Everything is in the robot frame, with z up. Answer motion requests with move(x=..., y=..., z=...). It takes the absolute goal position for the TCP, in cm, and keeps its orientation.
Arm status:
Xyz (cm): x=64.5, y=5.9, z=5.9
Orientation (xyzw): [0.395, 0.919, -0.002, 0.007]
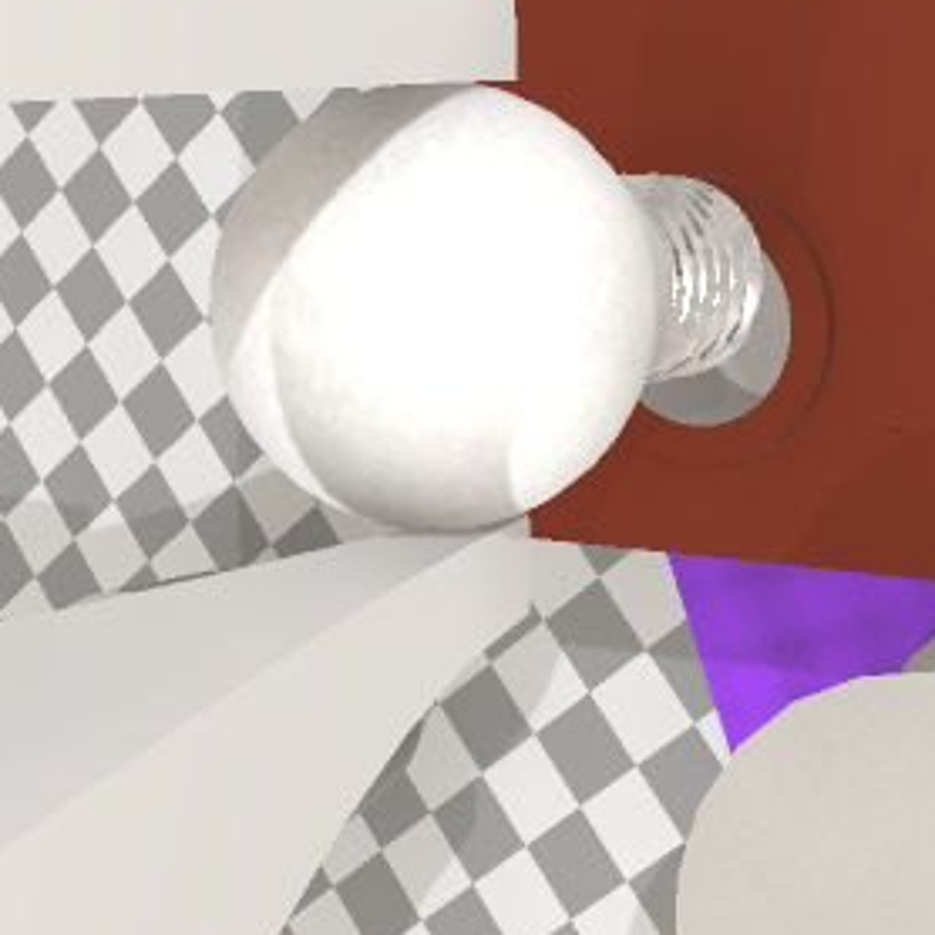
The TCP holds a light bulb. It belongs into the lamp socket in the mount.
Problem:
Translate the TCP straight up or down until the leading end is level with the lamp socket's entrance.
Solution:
move(x=64.5, y=5.9, z=5.7)

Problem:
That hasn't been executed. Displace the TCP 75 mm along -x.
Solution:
move(x=57.0, y=5.9, z=5.9)
